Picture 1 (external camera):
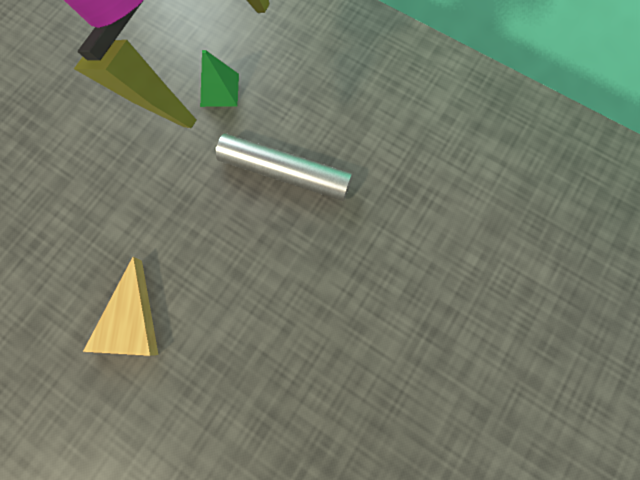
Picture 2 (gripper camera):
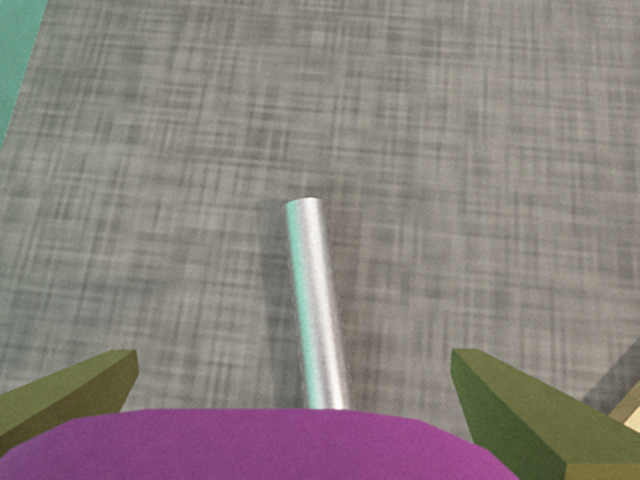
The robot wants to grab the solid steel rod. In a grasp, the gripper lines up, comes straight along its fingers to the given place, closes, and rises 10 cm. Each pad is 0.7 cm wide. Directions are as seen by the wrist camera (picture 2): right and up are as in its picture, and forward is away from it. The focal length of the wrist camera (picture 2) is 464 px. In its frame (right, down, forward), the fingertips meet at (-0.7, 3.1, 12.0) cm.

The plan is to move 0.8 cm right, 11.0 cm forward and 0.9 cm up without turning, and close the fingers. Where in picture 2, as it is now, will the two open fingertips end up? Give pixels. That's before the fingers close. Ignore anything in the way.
(240, 284) and (404, 283)

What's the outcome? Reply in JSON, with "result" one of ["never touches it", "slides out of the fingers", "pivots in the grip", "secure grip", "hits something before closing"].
{"result": "slides out of the fingers"}

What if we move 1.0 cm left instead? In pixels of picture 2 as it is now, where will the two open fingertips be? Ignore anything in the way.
(100, 361) and (412, 360)
